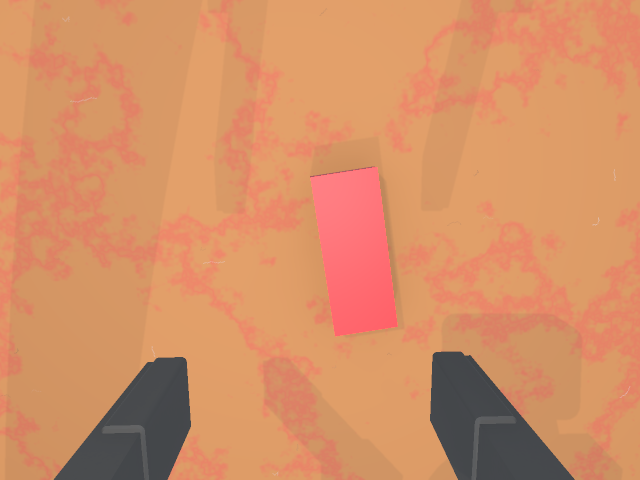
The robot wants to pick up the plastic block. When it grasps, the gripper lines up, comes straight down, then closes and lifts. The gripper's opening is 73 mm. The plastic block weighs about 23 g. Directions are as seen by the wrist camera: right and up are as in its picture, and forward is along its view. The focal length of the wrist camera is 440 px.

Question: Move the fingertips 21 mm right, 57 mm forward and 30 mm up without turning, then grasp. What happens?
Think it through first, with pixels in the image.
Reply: Open fingertips: (278, 277) and (447, 274)
Their height above the table: 6 mm
Way in: clear.
The fingers overlap it by 8 mm from their tips.
Width at the pads: 29 mm
Once gripped, the pads press on it head-on.
Weight: about 23 g
Center of mass: (353, 251), 11 mm horizontally from the middle of where it's gripped
The pads can hold that.
Answer: It's held firmly, and lifts cleanly.

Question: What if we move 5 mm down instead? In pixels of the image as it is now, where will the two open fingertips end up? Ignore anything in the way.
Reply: (189, 411) and (430, 405)

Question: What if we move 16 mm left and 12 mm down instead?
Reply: (136, 434) and (379, 428)

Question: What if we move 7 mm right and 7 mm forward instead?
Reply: (217, 385) and (447, 380)

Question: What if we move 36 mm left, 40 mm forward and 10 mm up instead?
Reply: (128, 331) and (315, 328)

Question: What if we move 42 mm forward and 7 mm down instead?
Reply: (220, 374) and (404, 370)

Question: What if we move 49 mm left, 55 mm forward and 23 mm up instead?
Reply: (112, 294) and (284, 291)

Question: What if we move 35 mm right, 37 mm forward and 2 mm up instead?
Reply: (308, 353) and (495, 349)

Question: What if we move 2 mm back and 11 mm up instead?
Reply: (187, 358) and (432, 353)
